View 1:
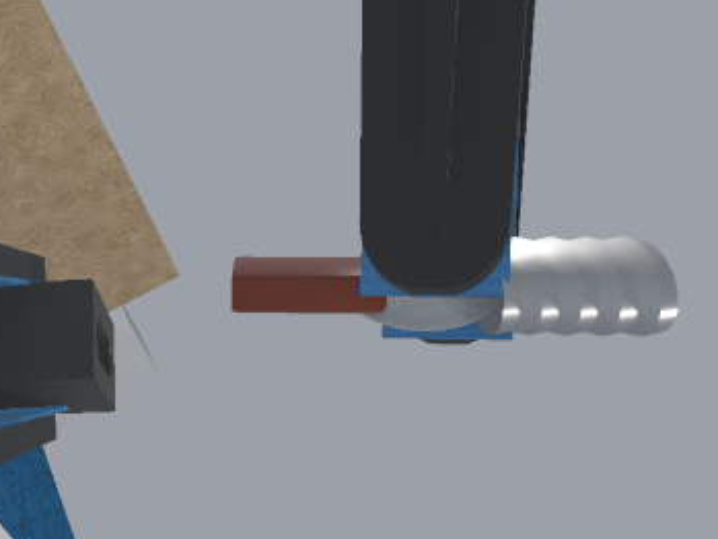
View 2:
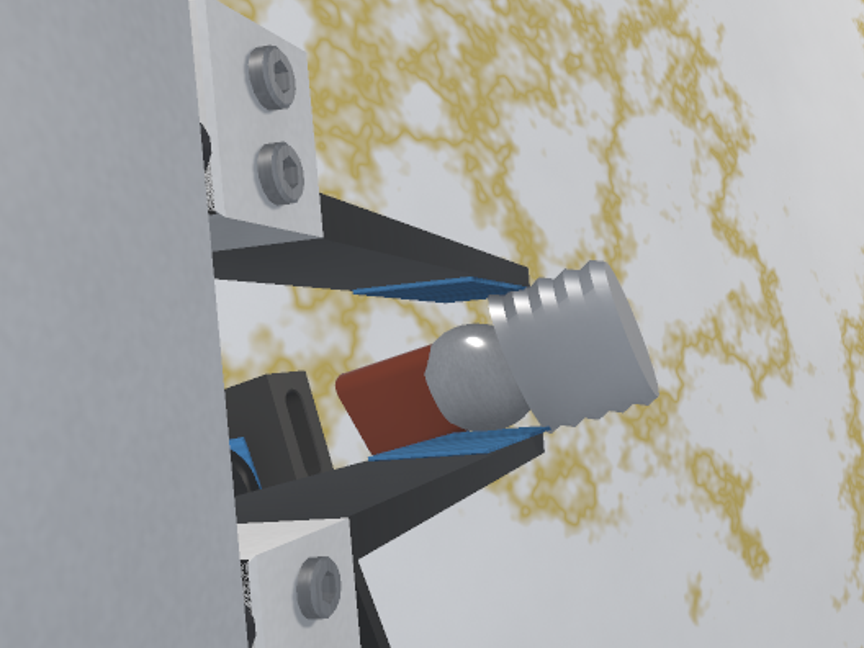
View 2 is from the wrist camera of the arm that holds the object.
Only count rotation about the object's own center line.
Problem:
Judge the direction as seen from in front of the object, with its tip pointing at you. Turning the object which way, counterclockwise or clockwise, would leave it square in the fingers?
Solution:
Counterclockwise
